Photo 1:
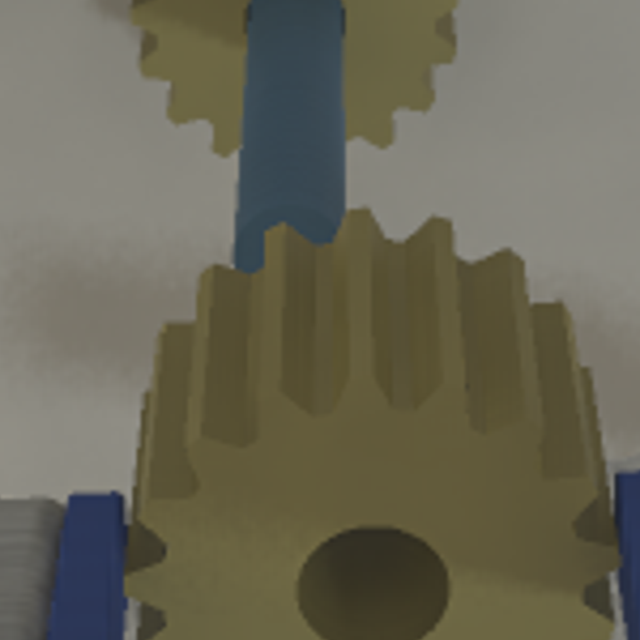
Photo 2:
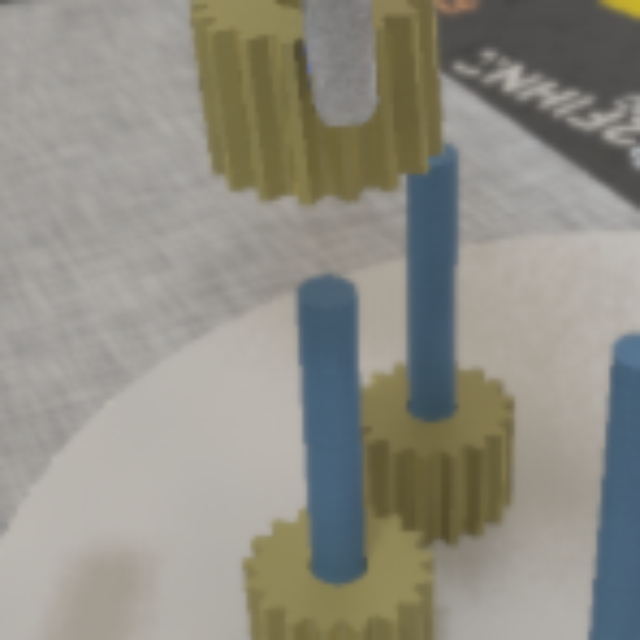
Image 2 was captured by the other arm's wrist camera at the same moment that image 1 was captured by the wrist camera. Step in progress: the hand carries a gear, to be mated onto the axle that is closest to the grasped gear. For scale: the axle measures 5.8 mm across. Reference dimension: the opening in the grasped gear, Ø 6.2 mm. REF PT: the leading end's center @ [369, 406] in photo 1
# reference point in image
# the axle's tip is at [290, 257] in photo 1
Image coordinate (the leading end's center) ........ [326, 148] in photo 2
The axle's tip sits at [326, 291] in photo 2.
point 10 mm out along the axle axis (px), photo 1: [288, 346]
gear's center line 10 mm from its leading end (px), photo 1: [372, 533]
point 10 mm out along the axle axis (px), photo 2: [323, 196]
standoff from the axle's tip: 16.7 mm
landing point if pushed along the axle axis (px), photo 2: [332, 313]
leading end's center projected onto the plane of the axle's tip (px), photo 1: [364, 251]
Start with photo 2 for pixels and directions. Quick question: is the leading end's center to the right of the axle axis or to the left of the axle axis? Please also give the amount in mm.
right, 0.5 mm
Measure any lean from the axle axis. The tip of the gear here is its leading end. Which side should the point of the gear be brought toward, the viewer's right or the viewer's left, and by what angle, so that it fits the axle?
The viewer's left, 4°
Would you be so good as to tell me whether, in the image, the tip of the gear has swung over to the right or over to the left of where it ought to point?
It has swung 4° over to the right.
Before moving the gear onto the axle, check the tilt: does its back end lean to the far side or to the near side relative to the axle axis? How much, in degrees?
0 degrees
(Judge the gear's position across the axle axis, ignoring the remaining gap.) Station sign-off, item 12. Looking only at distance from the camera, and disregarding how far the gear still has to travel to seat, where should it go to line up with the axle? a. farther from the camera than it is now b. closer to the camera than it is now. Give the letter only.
a
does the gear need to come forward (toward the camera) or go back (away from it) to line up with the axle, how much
back, 3.7 mm
